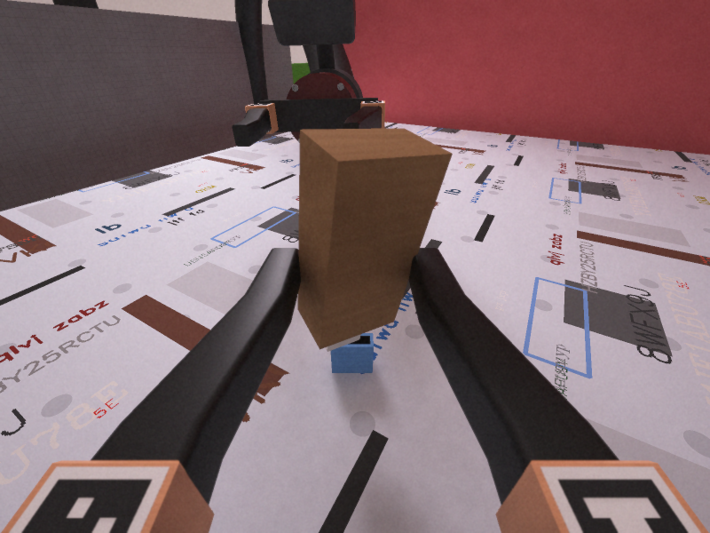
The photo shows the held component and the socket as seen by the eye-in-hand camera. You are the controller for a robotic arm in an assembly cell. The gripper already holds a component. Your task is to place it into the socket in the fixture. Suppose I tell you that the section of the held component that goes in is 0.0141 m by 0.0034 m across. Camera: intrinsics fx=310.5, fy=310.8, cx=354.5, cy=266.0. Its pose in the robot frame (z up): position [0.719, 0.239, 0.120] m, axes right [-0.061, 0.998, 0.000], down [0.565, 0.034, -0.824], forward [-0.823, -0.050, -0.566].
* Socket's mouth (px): [352, 339]
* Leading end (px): [341, 342]
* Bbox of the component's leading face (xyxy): [323, 333, 358, 351]
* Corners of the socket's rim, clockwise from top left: [334, 336], [369, 336], [369, 343], [334, 343]
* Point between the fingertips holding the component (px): [354, 263]
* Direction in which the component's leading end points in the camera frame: [-0.14, 0.77, 0.62]
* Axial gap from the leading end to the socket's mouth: 11.7 mm
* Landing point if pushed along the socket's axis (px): [342, 362]
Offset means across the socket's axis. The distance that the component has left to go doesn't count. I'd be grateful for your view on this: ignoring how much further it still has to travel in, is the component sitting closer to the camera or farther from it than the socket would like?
closer
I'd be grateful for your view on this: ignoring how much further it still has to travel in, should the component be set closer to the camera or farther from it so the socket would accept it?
farther
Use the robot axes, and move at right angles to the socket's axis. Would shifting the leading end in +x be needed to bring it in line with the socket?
No
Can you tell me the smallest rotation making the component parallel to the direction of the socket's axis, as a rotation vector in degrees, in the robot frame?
[8, -4, 0]
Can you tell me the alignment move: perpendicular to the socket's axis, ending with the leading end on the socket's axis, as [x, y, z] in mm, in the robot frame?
[-12.1, 3.1, 0.0]
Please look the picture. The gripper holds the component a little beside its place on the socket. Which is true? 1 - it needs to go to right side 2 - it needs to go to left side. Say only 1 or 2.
1
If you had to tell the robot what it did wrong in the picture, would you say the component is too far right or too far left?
I'd say it's too far left.
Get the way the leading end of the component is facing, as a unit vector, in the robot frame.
[-0.06, -0.14, -0.99]
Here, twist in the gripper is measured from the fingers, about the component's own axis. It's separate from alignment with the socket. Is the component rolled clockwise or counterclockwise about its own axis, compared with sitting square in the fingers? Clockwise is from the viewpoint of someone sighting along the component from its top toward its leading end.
Counterclockwise
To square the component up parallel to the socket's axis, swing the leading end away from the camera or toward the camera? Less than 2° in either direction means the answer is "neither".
Toward
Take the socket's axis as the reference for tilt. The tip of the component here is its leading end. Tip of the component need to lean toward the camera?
Yes
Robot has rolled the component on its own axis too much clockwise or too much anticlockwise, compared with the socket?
anticlockwise
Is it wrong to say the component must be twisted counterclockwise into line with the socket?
Yes
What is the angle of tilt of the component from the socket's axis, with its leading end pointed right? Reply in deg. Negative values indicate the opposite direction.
-7.7
